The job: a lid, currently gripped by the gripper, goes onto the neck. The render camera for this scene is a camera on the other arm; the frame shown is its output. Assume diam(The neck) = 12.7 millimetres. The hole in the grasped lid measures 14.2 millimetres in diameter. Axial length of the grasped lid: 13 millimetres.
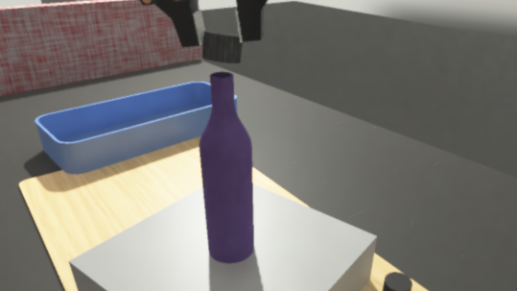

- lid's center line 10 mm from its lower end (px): (223, 40)
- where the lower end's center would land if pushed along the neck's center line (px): (222, 74)
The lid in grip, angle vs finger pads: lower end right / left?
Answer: left
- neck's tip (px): (221, 74)
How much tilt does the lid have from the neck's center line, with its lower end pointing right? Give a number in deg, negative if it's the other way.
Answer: -8
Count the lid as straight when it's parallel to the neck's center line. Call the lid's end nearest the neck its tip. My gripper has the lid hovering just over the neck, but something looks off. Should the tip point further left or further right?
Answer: Further right.
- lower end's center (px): (221, 60)
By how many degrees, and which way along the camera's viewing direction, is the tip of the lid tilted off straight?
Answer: 8° toward the camera
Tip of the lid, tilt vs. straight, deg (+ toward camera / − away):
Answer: 8°
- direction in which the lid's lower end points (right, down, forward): [-0.14, 0.92, 0.35]
